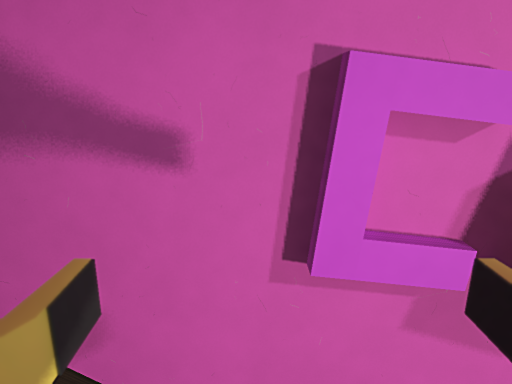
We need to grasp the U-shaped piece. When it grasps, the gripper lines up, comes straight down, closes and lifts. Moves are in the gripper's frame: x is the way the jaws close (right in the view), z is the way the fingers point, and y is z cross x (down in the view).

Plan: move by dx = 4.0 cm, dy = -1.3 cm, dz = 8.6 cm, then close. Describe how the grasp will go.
It's held firmly, and lifts cleanly.

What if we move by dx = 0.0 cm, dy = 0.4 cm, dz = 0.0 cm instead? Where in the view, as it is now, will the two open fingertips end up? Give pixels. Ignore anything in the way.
[100, 301] and [466, 300]

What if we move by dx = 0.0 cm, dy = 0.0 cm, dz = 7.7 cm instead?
[162, 203] and [377, 203]
